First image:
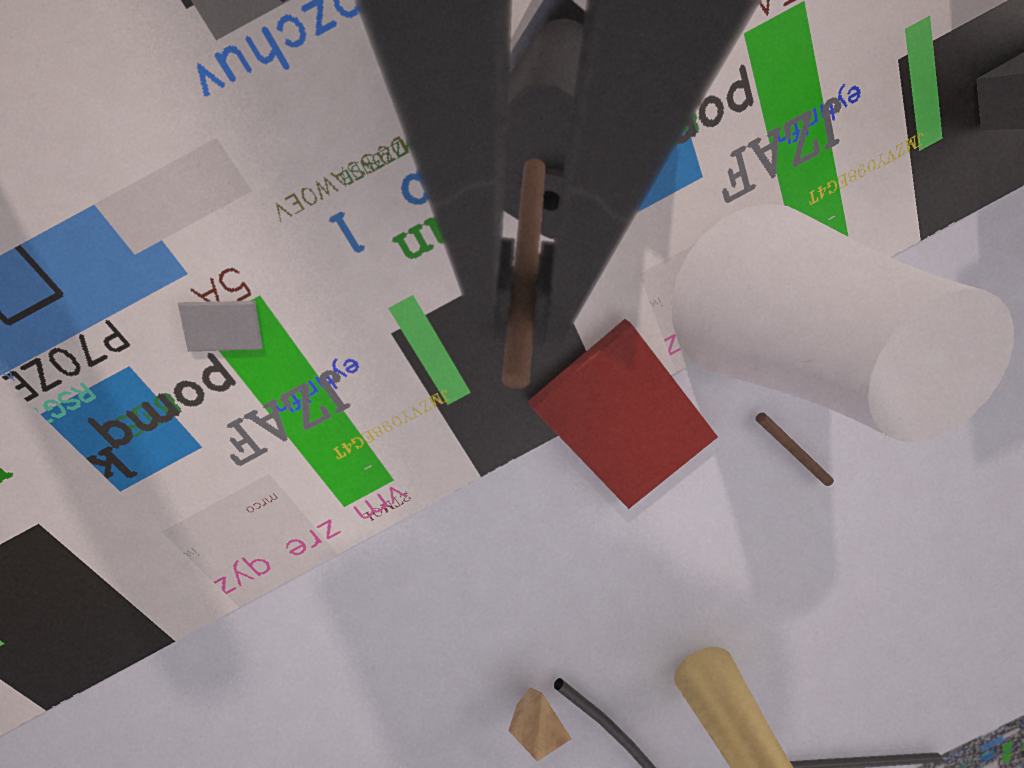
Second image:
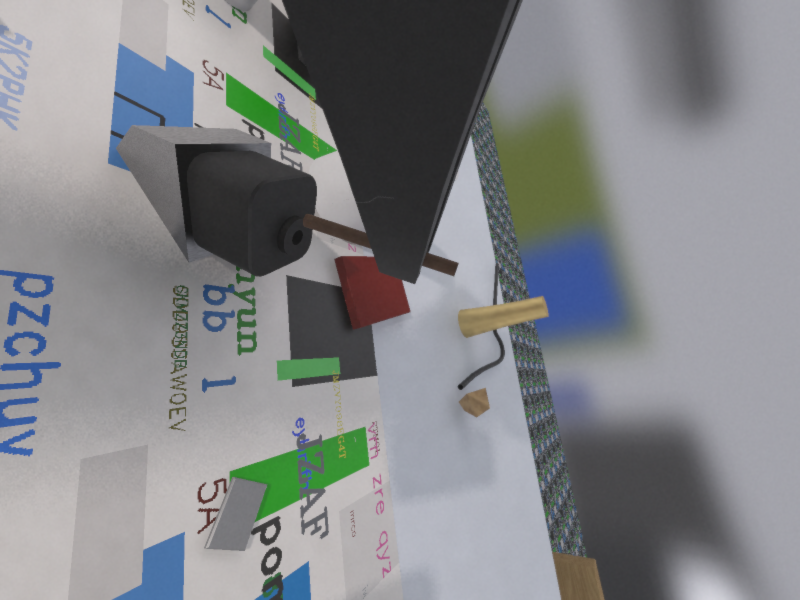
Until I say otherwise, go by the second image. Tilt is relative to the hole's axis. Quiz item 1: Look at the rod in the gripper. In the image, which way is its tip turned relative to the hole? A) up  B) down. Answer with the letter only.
B
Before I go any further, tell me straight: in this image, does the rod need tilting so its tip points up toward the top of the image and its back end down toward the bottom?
Yes
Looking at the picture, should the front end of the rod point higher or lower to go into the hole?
higher
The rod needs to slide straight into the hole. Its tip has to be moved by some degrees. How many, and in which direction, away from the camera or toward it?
4 degrees, away from the camera.
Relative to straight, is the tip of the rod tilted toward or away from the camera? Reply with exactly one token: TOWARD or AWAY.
TOWARD
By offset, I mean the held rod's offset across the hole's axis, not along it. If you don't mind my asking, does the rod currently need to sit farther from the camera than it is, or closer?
farther
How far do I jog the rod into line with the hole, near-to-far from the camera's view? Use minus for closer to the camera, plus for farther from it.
+17.6 mm
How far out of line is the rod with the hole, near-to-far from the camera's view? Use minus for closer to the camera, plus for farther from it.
-17.6 mm
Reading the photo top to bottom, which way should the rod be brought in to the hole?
Toward the bottom
